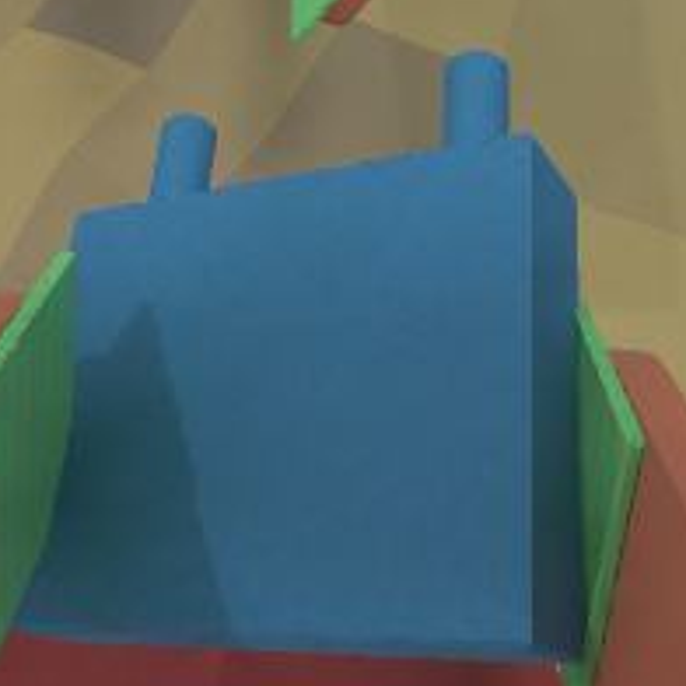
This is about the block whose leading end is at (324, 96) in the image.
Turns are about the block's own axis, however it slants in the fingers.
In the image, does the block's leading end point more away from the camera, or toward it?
away
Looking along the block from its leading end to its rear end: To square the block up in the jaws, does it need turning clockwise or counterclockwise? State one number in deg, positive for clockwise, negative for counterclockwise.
-31.5
